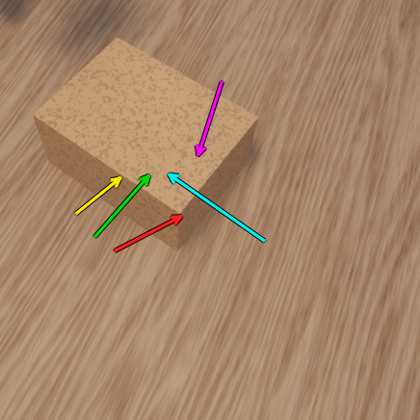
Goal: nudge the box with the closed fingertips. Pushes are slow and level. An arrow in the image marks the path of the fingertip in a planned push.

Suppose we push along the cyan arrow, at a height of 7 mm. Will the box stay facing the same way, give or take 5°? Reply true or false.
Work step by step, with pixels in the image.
The push goes from (264, 240) to (169, 174).
In the image, it goes mostly left.
The center of mass is at (146, 141). Projected to the push's height, it's at (147, 157).
The push's line passes through the center of mass.
Pushing left, through the center of mass, slides it with almost no turn.
Answer: true
